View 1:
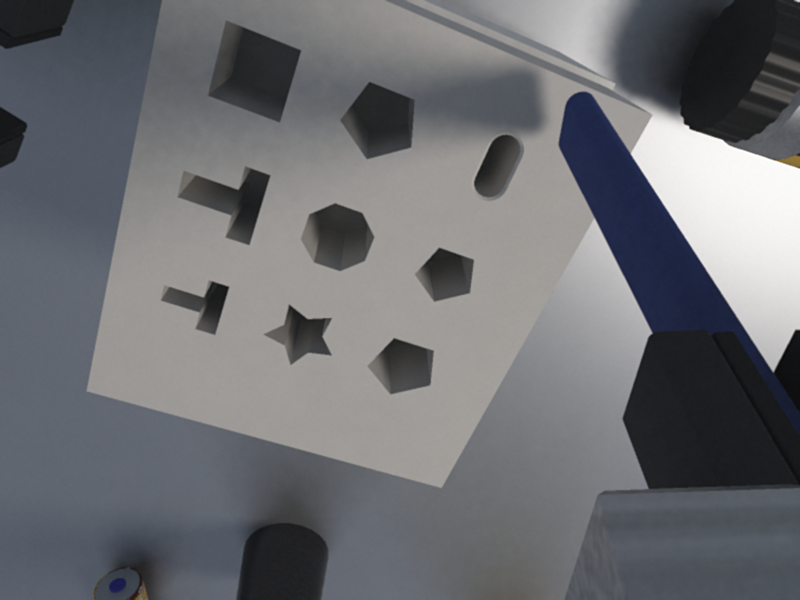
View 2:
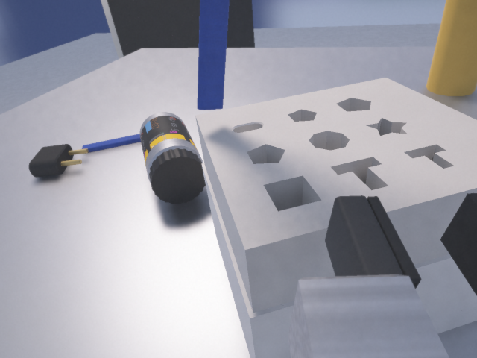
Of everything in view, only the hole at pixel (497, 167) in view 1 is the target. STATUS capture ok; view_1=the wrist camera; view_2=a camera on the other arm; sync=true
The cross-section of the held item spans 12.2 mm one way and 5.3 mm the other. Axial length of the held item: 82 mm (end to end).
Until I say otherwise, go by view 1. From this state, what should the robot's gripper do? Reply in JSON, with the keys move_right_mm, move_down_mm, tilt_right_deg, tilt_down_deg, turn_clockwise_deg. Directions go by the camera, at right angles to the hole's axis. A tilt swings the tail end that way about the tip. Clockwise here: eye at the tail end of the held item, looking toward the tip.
{"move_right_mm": -12.0, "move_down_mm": 10.7, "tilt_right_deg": -3, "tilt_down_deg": -15, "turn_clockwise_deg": 23}
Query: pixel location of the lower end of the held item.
(576, 123)
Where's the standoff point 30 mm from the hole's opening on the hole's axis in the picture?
(527, 224)
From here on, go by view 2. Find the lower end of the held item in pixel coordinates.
(210, 108)
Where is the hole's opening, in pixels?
(248, 127)
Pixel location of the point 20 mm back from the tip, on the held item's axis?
(212, 59)
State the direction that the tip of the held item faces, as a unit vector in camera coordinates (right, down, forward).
[-0.08, 0.91, 0.41]
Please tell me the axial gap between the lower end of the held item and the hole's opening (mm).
8.8
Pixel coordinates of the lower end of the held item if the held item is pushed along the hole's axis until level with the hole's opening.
(213, 126)
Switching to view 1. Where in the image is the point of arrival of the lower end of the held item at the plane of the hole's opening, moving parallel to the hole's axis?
(563, 112)
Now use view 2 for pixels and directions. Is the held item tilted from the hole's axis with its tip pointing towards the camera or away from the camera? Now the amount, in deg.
11° towards
